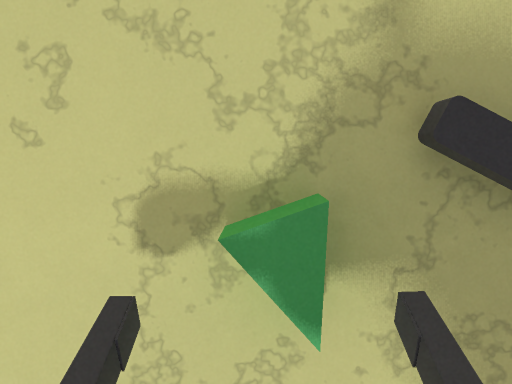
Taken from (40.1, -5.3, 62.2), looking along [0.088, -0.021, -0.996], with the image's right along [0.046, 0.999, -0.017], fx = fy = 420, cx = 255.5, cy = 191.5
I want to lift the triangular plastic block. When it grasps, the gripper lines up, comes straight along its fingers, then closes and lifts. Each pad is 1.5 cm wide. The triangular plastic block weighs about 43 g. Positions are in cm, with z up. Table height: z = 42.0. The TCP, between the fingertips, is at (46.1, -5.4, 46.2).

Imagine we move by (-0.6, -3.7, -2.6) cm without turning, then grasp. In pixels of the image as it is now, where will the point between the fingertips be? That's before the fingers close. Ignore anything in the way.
(183, 278)

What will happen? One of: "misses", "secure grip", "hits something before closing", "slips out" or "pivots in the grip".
hits something before closing

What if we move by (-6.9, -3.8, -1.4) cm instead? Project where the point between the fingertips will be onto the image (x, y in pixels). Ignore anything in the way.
(166, 136)

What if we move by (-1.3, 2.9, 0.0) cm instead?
(338, 273)

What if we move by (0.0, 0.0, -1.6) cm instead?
(266, 294)

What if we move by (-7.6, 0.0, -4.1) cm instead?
(258, 120)
